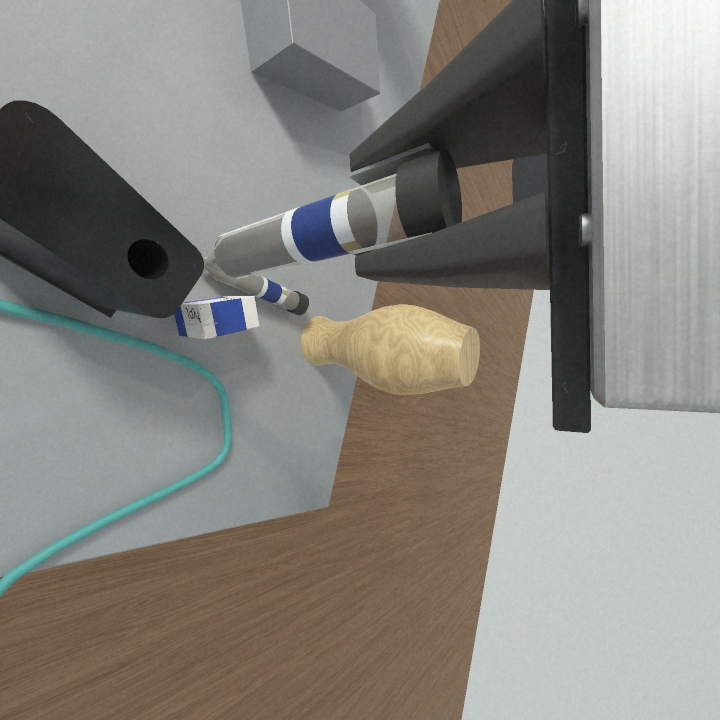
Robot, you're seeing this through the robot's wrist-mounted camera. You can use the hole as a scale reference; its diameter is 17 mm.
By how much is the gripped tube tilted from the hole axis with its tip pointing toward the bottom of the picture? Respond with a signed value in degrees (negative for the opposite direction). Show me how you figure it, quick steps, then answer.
Tip at (210, 262)
50 mm back along its center line: (311, 234)
If it were straight, that would be at (310, 264)
The difference has a component of 31.0 px toward the top of the picture
At about 3.51 px/mm, that's 31.0 / 3.51 = 8.8 mm
Its back end leans asin(8.8 / 50) = 10° that way, so its tip points toward the bottom of the picture
Answer: 10

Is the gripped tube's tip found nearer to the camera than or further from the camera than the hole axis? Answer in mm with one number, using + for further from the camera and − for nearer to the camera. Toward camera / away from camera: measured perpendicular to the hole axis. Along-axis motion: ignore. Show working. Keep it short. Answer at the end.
Tip at (210, 262), hole at (148, 259)
Gap along the axis ≈ 42.1 mm
Pushed straight in, it lands at (152, 261)
Its miss has a component of 3.6 px further from the camera
Scale that way ≈ 2.38 px/mm
Offset = 3.6 / 2.38 = 1.5 mm
Answer: 1.5
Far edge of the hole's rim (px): (168, 259)
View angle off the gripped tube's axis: 37°
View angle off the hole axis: 26°
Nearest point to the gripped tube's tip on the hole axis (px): (206, 260)
